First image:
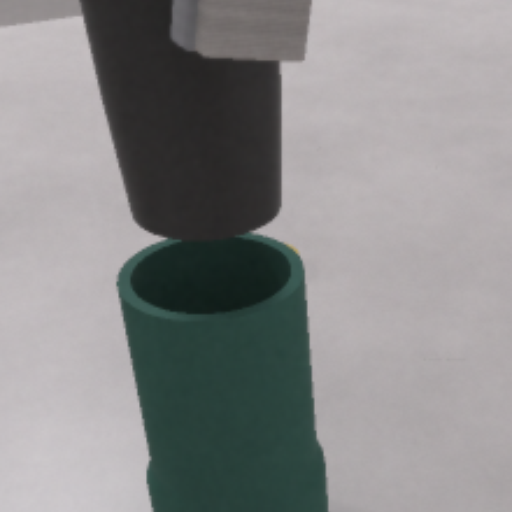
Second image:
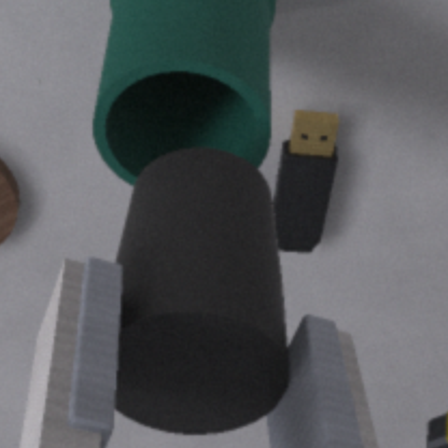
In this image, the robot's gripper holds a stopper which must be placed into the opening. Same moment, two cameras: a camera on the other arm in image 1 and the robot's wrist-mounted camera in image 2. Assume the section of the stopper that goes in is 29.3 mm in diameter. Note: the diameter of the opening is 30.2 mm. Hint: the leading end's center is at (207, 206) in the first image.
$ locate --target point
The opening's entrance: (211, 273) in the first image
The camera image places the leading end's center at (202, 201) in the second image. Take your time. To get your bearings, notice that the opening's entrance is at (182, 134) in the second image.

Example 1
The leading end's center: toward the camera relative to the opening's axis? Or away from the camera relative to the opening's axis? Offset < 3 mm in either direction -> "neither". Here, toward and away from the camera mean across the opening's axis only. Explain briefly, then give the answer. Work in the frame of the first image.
The first image: leading end at (207, 206), opening at (211, 273)
The second image: leading end at (202, 201), opening at (182, 134)
Let g be the gap along the axis, d the offset away from the first image's camera, and s the offset to the right in the first image
s ≈ 0.8 mm
In the first image it looks 11.7 mm out along the axis: 0.88 g + 0.48 d = 11.7
In the second image it looks 4.8 mm across the axis (right is positive): -0.81 d + 0.58 s = 4.8
Solving: g = 16.2 mm, d = -5.4 mm
=> toward
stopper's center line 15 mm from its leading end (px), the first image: (197, 125)
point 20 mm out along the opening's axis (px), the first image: (198, 174)
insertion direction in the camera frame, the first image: [-0.03, 0.79, 0.61]
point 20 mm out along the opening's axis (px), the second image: (176, 202)
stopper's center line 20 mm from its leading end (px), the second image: (197, 279)
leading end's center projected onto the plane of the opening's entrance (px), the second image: (205, 146)
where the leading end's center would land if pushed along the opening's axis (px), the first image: (217, 286)
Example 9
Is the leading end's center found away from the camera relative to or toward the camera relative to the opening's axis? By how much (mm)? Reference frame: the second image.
away, 2.6 mm
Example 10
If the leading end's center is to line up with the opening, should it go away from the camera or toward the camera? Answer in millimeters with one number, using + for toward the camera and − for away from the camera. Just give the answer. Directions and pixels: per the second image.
2.6
